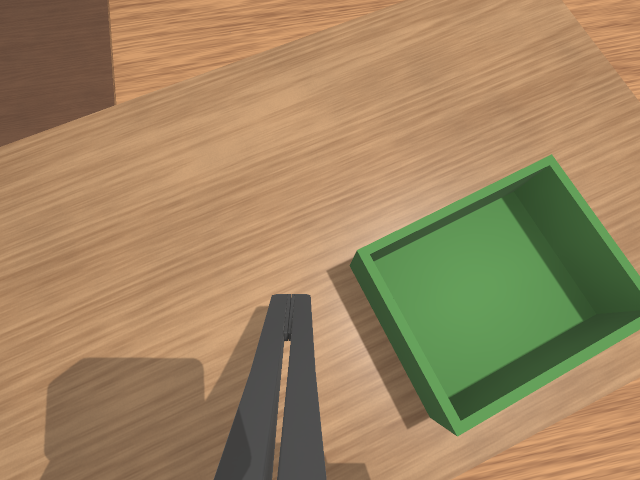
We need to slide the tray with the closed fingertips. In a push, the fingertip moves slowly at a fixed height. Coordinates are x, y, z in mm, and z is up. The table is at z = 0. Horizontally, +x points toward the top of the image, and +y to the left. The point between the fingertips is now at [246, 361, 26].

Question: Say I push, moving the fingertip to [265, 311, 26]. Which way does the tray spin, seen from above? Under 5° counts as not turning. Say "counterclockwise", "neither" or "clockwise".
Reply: clockwise

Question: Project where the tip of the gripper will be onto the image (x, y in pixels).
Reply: [406, 253]

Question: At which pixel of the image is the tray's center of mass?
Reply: [485, 288]

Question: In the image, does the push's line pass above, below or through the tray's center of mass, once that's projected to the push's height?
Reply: Above it
